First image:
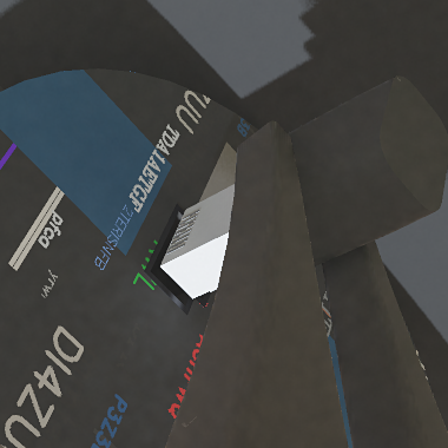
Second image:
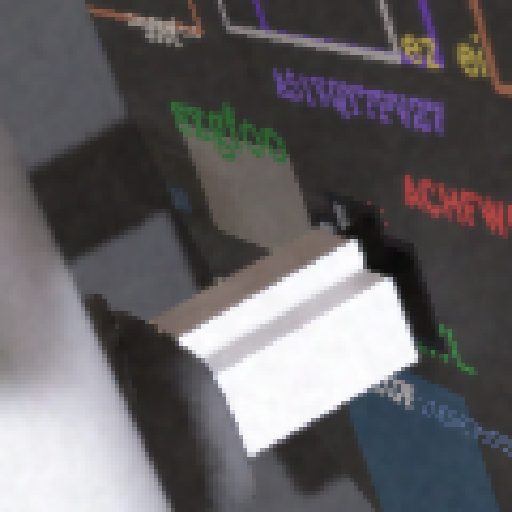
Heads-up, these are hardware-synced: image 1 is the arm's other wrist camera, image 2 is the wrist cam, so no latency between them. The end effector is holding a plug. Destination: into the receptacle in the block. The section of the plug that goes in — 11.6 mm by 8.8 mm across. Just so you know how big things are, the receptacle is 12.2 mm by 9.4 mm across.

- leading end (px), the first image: (187, 253)
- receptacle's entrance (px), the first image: (181, 258)
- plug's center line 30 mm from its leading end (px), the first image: (362, 167)
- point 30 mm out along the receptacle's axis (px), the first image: (355, 180)
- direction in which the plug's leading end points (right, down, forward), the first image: [-0.72, 0.39, 0.58]
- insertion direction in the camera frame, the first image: [-0.72, 0.37, 0.59]
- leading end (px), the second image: (361, 298)
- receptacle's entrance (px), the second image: (376, 279)
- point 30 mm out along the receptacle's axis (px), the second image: (24, 475)
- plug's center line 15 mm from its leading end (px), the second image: (187, 397)
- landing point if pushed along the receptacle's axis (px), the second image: (382, 286)
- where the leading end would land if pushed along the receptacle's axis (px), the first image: (178, 258)
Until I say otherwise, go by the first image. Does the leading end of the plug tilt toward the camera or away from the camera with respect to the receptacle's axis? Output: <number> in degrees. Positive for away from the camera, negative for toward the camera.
0
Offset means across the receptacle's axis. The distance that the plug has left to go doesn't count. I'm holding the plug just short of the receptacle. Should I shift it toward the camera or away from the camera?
I should shift it away from the camera.
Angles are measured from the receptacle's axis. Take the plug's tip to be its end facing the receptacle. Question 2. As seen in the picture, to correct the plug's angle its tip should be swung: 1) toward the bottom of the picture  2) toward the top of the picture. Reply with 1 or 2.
2
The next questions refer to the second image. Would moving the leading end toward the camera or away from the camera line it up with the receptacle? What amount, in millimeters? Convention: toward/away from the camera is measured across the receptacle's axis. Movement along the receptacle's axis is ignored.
away, 0.2 mm
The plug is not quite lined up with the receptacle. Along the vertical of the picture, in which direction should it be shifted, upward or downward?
Upward
